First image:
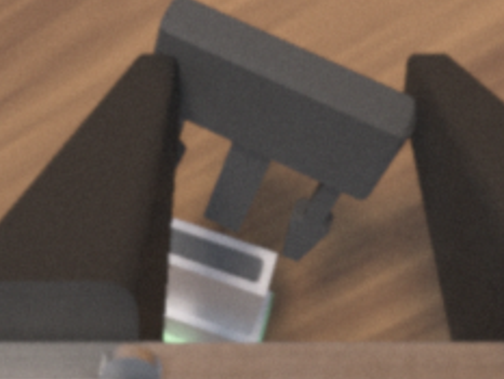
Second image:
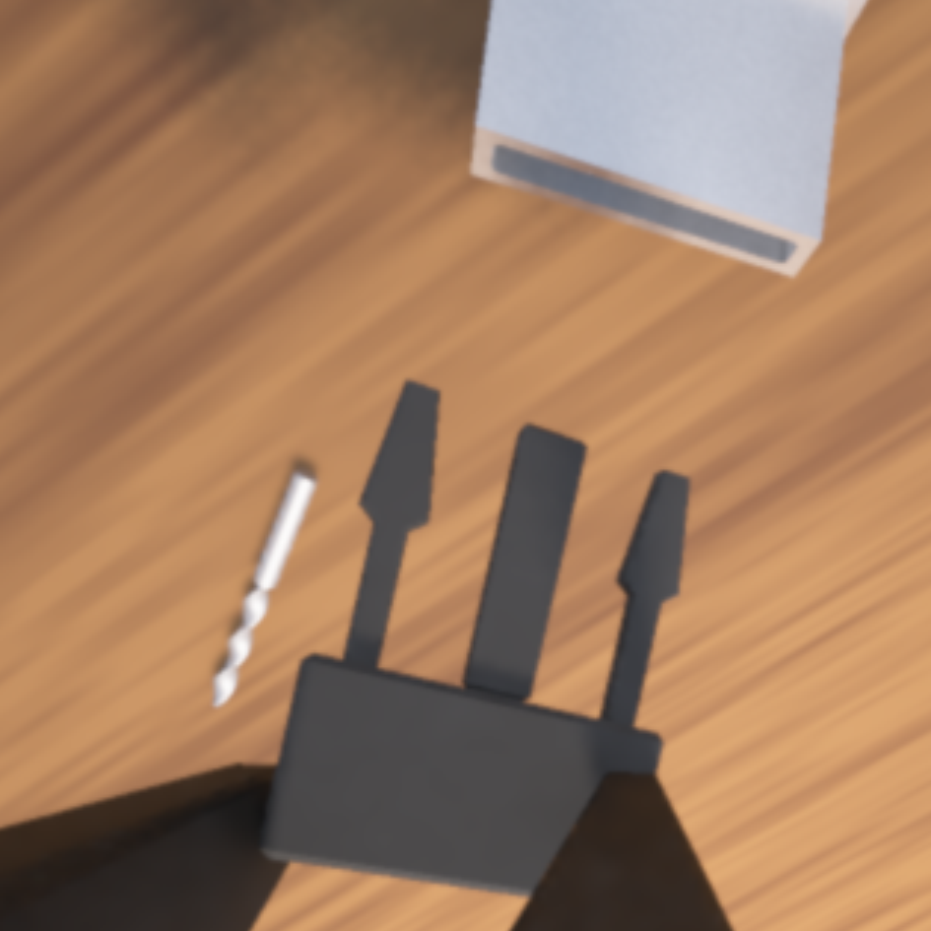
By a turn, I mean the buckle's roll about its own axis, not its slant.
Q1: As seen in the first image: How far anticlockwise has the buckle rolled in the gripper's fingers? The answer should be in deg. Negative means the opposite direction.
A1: -22
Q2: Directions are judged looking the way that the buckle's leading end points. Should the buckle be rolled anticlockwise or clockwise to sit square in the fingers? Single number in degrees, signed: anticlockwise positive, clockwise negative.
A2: +22
